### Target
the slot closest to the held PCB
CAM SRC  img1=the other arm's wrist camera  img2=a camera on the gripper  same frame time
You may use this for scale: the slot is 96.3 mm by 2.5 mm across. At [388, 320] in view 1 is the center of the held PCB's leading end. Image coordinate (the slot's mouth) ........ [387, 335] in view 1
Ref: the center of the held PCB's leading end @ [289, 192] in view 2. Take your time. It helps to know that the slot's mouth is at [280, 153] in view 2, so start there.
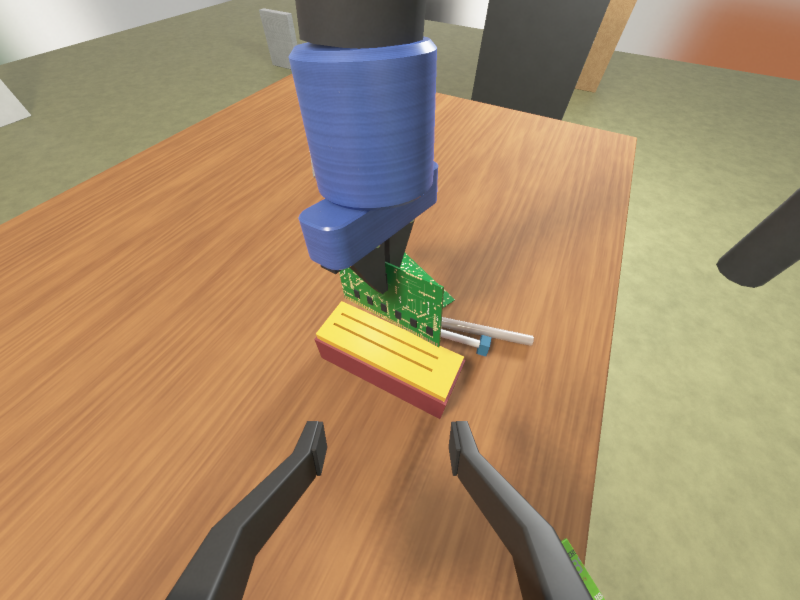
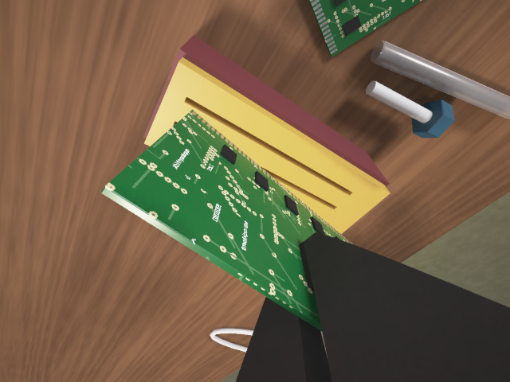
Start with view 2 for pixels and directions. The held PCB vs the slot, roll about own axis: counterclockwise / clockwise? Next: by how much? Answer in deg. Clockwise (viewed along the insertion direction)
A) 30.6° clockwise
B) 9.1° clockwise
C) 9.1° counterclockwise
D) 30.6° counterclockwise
B
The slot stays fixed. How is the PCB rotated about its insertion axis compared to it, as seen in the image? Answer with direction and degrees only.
clockwise 9.1 degrees
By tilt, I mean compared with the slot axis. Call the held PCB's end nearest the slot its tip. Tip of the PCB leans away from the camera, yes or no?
Yes
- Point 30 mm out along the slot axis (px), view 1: [387, 315]
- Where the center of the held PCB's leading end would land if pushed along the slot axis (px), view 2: [281, 157]
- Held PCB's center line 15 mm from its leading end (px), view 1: [387, 306]
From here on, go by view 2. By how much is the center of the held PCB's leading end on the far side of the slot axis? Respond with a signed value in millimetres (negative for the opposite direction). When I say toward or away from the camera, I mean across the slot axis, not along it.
2
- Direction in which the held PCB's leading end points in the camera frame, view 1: [0.04, 0.73, 0.69]
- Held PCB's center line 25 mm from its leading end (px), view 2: [297, 229]
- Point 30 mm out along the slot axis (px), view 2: [288, 192]
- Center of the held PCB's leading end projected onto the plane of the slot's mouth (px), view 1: [388, 337]
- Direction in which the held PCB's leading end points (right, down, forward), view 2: [0.00, -0.48, 0.88]
